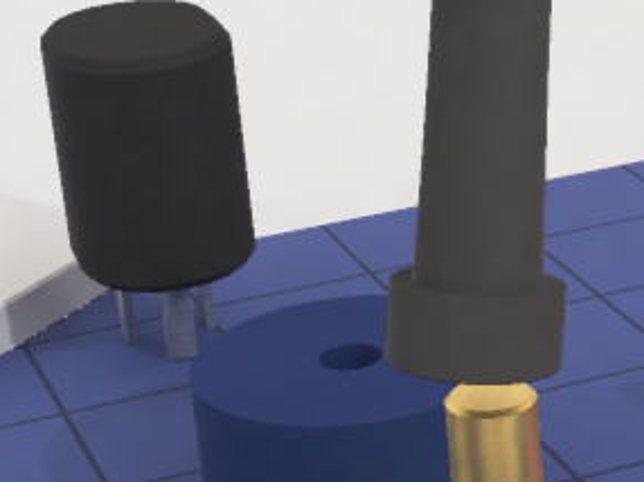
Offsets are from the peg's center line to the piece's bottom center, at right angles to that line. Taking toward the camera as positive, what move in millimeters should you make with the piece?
-4 mm

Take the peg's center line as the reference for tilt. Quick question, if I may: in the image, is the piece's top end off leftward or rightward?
It is off 7° rightward.

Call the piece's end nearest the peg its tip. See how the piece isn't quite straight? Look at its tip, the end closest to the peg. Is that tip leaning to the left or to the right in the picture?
Left

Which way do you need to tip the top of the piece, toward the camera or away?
toward

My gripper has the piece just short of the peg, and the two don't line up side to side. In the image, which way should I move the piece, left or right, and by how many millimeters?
Right, 1 mm

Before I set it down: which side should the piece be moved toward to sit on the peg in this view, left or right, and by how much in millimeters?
Right, 1 millimeter

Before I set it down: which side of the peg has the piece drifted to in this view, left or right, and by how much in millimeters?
Left, 1 millimeter
